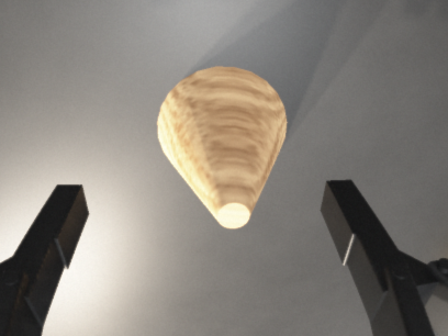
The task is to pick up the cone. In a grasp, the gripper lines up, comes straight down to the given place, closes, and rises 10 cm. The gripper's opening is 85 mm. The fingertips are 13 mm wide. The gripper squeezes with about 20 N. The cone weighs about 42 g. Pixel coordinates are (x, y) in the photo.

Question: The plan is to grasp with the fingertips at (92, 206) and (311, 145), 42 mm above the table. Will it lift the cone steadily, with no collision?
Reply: Yes
